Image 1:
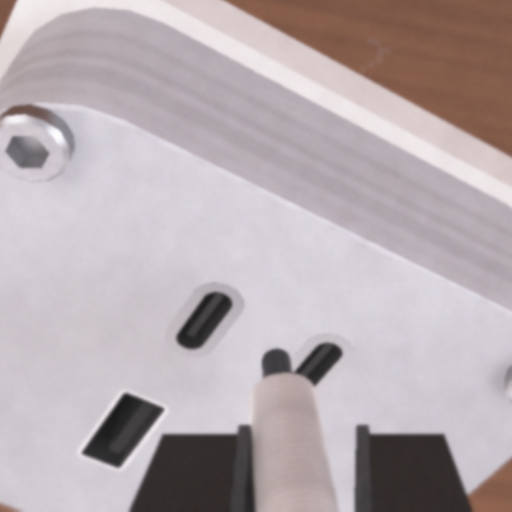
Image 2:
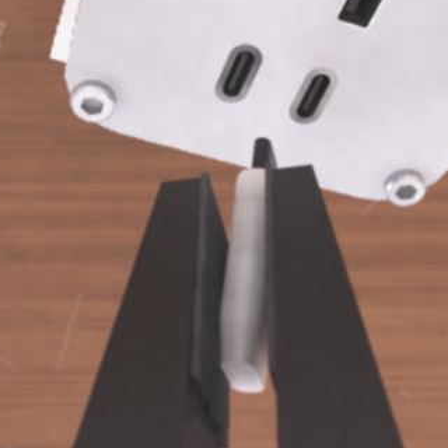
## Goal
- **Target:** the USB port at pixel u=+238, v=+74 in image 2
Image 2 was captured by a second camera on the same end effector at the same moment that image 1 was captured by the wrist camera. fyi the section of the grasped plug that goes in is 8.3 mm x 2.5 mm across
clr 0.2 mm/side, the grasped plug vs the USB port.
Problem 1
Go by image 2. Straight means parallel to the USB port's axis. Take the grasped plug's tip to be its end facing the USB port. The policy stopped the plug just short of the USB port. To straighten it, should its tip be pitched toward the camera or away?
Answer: Its tip should be pitched away from the camera.
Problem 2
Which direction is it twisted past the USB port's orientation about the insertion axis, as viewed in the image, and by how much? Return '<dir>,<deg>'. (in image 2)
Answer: counterclockwise,31
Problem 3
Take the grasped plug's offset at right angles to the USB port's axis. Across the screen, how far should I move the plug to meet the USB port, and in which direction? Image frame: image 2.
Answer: 3 mm to the left
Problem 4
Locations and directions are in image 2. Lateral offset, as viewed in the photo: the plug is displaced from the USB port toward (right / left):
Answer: Right
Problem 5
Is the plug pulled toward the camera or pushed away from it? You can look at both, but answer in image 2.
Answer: pushed
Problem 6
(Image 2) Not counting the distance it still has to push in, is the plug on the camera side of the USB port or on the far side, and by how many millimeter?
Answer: On the far side, 8 mm.
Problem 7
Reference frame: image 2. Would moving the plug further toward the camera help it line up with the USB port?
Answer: Yes
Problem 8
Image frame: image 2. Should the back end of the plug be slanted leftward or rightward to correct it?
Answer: It should be slanted rightward.
